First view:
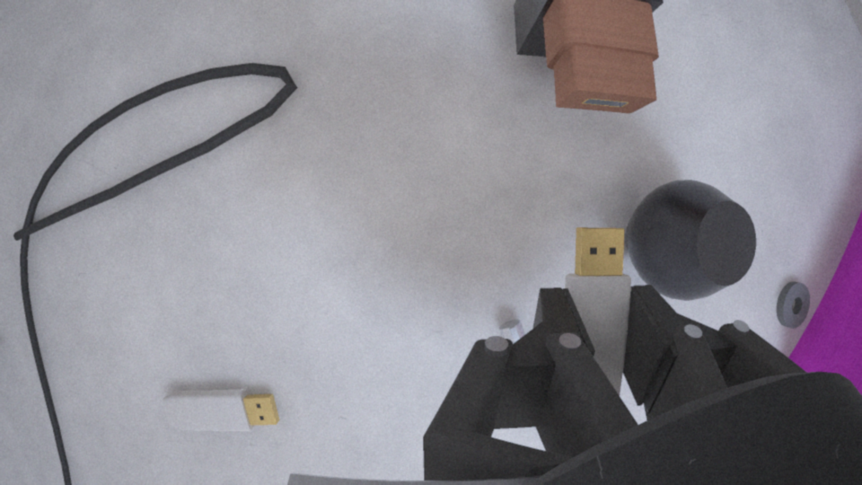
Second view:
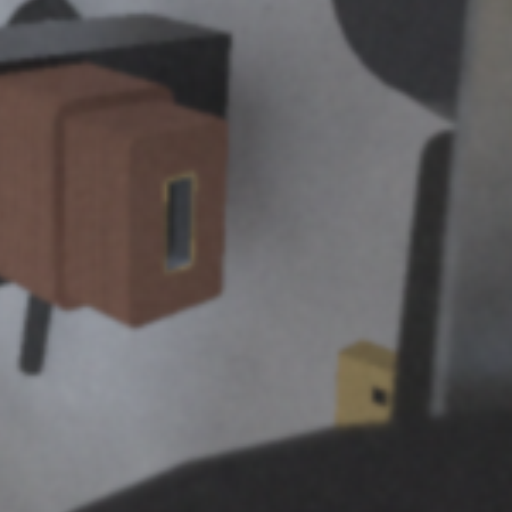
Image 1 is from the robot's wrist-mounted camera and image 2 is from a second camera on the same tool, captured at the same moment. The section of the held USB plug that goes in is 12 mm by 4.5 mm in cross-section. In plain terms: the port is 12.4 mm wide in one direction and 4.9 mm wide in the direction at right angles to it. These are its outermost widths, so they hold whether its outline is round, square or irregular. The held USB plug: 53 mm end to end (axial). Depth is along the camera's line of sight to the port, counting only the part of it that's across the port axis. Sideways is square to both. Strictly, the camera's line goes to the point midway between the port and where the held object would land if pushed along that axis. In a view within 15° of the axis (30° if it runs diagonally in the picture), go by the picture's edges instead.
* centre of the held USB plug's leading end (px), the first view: (600, 227)
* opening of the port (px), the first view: (605, 102)
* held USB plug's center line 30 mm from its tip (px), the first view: (594, 342)
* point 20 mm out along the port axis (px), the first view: (608, 171)
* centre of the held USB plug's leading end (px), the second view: (346, 392)
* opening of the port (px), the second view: (179, 223)
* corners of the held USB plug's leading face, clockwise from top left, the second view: (336, 350), (361, 337), (356, 431), (332, 447)
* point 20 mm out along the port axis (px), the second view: (295, 268)
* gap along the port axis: 35.8 mm
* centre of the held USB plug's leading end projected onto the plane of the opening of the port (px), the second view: (122, 293)
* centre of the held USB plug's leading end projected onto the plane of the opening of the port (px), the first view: (595, 90)
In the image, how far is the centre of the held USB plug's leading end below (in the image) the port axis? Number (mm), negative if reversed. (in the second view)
11.3
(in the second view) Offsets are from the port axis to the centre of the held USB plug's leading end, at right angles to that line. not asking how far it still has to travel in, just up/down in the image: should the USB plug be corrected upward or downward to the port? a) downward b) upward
b
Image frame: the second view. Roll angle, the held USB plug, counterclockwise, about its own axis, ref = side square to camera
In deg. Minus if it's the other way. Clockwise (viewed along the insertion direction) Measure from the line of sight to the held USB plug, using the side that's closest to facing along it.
34
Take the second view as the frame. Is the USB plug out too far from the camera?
No
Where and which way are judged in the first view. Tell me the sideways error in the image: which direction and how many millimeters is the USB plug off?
Left, 2.4 mm
